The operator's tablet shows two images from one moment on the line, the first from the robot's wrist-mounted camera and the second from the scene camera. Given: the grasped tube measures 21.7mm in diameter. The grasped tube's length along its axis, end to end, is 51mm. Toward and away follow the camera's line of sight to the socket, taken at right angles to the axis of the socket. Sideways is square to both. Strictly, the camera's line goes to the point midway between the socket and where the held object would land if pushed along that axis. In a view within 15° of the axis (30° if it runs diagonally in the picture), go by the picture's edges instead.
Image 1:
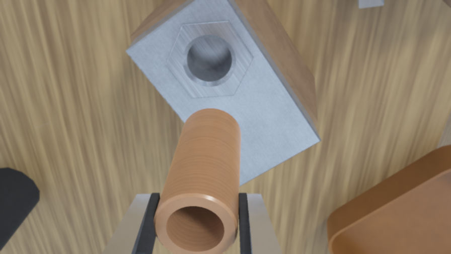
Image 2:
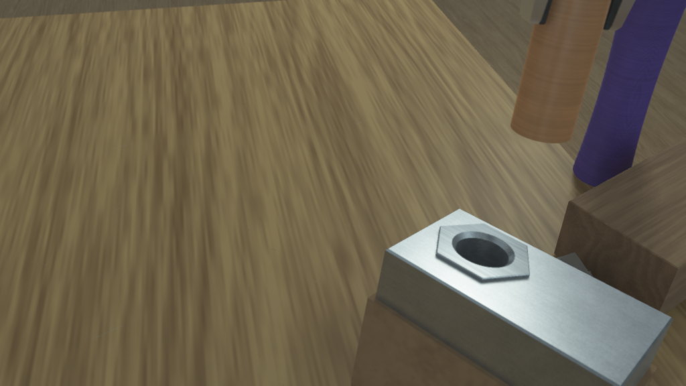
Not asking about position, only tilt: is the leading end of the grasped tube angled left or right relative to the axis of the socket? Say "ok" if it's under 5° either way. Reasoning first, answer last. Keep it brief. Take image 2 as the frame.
Leading end at (540, 130)
30 mm back along its center line: (562, 48)
If it were straight, that would be at (566, 48)
The difference has a component of 4.1 px left
At about 3.09 px/mm, that's 4.1 / 3.09 = 1.3 mm
Its tail end leans asin(1.3 / 30) = 2° that way, so its leading end points right
=> ok
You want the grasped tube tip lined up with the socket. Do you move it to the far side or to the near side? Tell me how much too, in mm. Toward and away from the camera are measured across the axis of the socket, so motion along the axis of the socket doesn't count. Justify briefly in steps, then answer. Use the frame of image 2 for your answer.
Image 2: leading end at (540, 130), socket at (483, 248)
Image 1: leading end at (211, 135), socket at (209, 61)
Let g be the gap along the axis, d the offset away from image 2's camera, and s the offset to the right in image 2
s ≈ 7.6 mm
In image 2 it looks 46.5 mm out along the axis: 0.86 g + 0.51 d - 0.01 s = 46.5
In image 1 it looks 26.3 mm out along the axis: 0.31 g - 0.85 d + 0.43 s = 26.3
Solving: g = 57.7 mm, d = -6.0 mm
=> 6.0 mm to the far side
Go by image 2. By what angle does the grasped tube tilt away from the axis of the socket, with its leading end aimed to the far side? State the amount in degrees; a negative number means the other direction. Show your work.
Leading end at (540, 130)
30 mm back along its center line: (562, 48)
If it were straight, that would be at (566, 48)
The difference has a component of 0.5 px to the near side
At about 0.7 px/mm, that's 0.5 / 0.7 = 0.7 mm
Its tail end leans asin(0.7 / 30) = 1° that way, so its leading end points to the far side
=> +1
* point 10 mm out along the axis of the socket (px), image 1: (208, 68)
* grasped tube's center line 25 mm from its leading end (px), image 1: (205, 172)
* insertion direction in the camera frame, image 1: [0.00, -0.45, 0.89]
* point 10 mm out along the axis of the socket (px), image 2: (489, 228)
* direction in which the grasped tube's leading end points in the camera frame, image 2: [-0.09, 0.87, 0.49]
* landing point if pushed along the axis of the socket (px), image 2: (499, 262)
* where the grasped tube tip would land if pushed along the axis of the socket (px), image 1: (215, 80)
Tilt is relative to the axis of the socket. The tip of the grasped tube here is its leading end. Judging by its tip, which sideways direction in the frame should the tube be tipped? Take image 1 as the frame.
Left
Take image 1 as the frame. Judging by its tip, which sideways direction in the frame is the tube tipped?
Right
